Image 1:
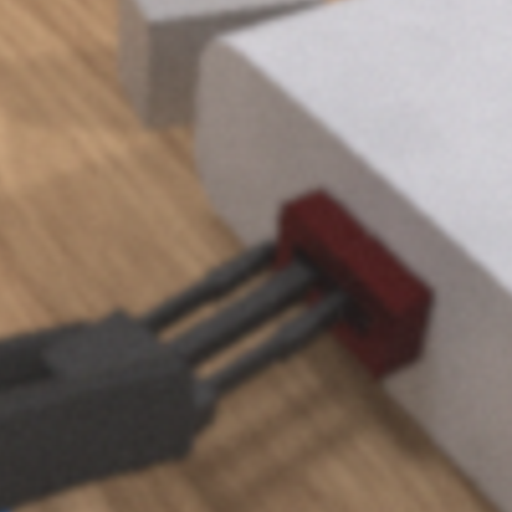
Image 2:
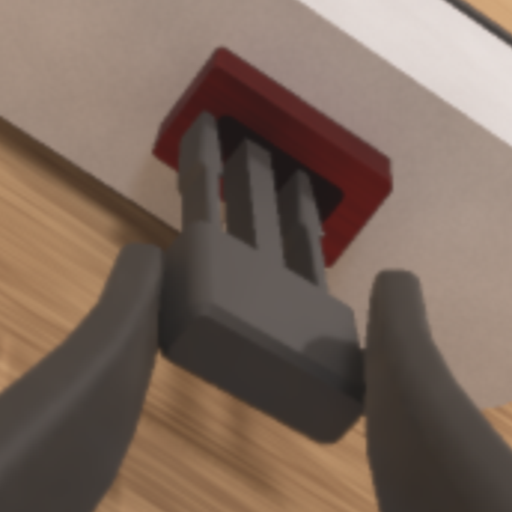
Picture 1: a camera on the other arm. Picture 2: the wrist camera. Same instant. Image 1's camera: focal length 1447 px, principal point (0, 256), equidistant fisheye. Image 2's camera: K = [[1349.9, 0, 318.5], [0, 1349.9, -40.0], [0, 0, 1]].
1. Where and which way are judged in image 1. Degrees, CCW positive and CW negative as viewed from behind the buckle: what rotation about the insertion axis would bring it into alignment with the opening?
2.0°
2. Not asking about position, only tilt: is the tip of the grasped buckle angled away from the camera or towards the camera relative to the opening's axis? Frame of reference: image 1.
away
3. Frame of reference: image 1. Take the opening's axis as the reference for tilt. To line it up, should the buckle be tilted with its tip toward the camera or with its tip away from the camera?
Tilt it 4.3° with its tip toward the camera.
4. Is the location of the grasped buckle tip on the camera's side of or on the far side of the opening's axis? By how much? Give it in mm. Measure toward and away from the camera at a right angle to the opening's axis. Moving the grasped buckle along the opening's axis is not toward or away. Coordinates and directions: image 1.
far side, 2.9 mm
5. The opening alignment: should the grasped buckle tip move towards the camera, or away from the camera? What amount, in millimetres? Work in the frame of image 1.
towards, 2.9 mm
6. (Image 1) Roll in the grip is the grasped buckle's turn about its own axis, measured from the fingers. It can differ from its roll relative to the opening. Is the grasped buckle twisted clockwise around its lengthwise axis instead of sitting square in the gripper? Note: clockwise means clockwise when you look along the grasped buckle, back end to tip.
yes
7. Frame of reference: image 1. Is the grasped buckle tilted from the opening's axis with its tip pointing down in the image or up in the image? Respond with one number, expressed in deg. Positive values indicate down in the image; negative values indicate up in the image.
-7.8
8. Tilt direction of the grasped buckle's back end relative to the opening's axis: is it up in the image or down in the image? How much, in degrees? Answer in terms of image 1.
down, 7.8°
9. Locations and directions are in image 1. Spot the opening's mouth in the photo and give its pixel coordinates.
(329, 290)
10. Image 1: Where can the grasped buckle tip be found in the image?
(305, 279)
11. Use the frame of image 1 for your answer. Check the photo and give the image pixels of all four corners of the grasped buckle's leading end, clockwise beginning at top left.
(269, 236), (346, 298), (342, 322), (266, 260)
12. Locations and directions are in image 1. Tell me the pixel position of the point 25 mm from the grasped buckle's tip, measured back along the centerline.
(189, 350)
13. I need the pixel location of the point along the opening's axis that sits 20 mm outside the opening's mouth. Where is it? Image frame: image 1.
(226, 334)
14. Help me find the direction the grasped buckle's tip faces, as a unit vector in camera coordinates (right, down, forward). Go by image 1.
[0.81, -0.43, 0.40]
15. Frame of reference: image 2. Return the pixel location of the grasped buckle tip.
(245, 158)
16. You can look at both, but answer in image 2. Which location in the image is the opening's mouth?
(273, 169)
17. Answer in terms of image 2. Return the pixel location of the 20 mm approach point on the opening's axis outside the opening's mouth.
(266, 237)
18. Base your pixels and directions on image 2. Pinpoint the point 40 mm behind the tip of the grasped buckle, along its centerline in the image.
(263, 345)
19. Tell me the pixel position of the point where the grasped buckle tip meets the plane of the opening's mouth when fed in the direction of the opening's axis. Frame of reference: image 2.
(246, 153)
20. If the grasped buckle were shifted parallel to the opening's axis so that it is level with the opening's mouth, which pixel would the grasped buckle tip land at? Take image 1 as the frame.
(313, 275)
